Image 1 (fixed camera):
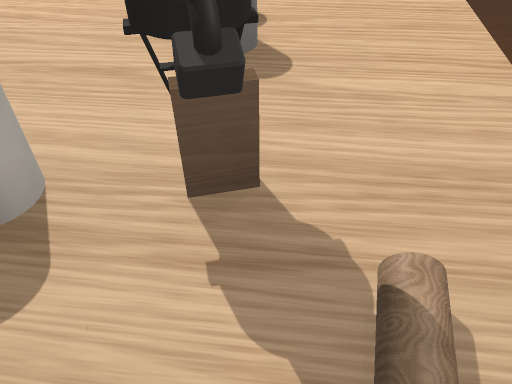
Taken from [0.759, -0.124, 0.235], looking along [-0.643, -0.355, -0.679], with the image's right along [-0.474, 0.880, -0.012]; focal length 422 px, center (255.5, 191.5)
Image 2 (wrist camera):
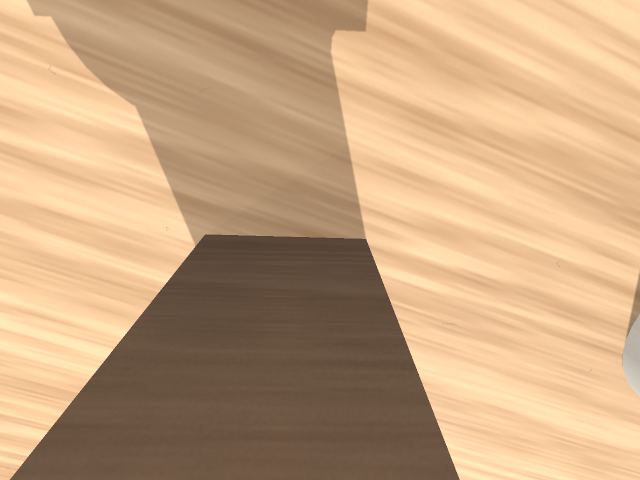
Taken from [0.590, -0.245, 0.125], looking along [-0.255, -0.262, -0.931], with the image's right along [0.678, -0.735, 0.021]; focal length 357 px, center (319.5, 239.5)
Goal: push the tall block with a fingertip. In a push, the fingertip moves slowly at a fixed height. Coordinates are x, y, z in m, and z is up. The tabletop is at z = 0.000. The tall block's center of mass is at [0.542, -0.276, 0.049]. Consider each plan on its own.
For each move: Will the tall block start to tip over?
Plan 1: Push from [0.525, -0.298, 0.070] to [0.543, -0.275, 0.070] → Yes
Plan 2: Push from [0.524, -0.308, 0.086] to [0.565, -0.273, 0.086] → Yes
